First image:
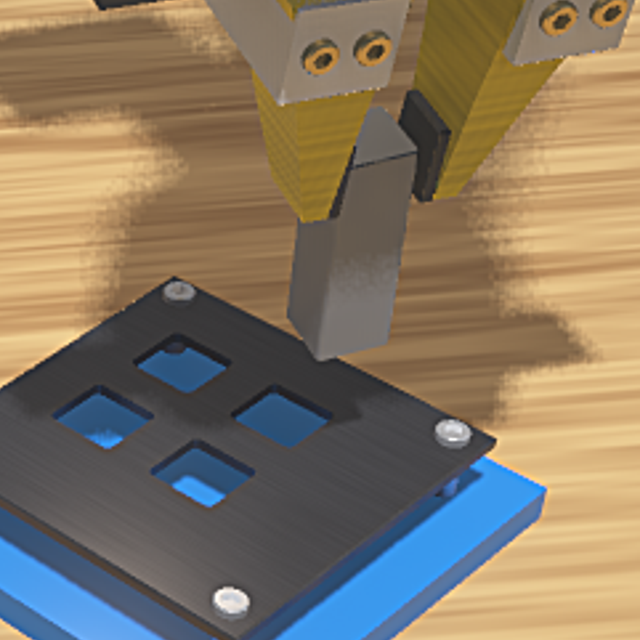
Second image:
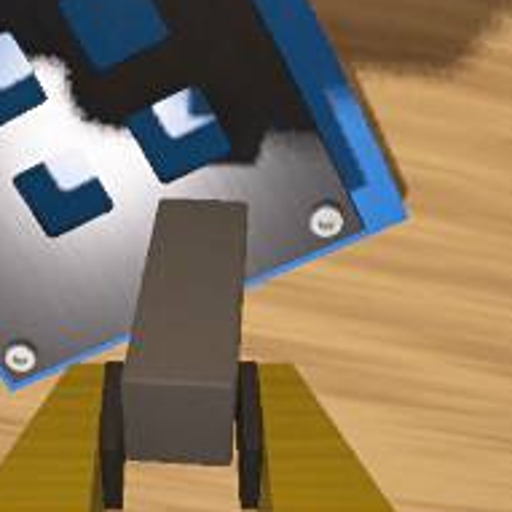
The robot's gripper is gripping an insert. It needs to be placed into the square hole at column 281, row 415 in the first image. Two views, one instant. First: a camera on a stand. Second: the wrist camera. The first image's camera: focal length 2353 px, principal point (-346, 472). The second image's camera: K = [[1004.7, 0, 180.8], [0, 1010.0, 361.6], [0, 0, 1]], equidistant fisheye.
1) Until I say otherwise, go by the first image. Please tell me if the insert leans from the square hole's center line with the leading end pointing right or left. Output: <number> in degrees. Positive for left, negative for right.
-1
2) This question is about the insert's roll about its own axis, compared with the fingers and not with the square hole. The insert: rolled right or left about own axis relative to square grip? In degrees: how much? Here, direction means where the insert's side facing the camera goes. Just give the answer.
0 deg
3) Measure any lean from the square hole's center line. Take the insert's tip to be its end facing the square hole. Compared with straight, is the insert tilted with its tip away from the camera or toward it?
It's tilted with its tip away from the camera.
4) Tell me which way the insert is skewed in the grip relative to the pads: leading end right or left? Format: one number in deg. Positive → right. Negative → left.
5
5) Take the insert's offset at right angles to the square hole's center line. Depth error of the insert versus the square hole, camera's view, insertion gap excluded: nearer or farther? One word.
nearer
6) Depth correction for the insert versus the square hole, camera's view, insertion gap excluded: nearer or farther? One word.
farther
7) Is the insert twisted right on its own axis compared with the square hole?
No
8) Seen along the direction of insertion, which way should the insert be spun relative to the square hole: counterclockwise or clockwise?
It should be spun counterclockwise.
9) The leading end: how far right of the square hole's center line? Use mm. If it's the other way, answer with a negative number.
7
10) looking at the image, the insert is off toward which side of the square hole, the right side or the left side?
the right side
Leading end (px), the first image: (336, 329)
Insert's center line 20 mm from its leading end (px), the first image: (349, 238)
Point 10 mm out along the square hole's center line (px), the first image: (288, 370)
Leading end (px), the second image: (202, 236)
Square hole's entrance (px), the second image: (179, 136)
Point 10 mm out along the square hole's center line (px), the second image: (177, 160)
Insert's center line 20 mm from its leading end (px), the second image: (191, 317)
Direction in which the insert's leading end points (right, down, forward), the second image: [0.09, -0.63, 0.77]
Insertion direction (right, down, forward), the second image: [0.02, -0.57, 0.82]
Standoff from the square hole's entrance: 23 mm
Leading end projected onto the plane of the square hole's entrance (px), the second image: (202, 174)
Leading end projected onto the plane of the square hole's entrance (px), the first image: (319, 433)
